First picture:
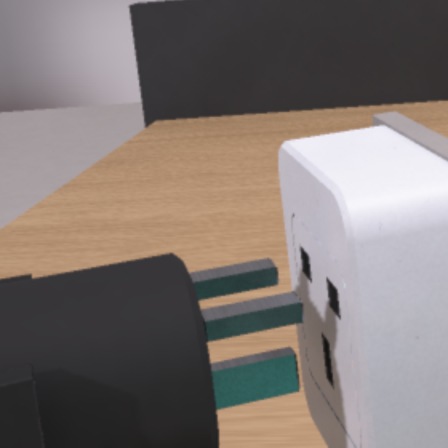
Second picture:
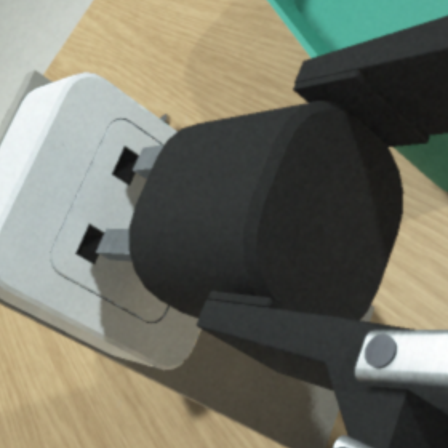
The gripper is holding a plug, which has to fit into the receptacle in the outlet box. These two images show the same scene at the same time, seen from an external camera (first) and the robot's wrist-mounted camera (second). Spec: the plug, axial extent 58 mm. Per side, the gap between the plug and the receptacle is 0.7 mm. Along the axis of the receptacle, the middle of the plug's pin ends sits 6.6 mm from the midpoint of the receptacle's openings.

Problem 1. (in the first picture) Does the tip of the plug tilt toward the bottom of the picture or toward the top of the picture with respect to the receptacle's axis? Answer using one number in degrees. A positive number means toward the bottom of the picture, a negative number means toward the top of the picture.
0
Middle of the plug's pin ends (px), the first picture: [292, 333]
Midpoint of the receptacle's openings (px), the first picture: [323, 325]
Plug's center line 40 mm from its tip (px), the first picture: [88, 375]
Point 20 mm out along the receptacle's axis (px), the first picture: [225, 345]
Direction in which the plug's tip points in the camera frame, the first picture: [0.96, -0.14, 0.26]
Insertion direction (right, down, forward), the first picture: [0.96, -0.14, 0.26]
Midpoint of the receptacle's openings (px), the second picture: [138, 222]
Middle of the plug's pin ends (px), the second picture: [153, 221]
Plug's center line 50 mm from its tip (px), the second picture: [303, 220]
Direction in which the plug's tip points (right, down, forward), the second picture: [-0.52, -0.02, 0.85]
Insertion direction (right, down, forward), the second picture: [-0.52, -0.02, 0.85]
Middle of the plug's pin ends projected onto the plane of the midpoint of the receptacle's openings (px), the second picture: [139, 221]
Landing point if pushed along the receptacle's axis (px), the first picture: [324, 326]
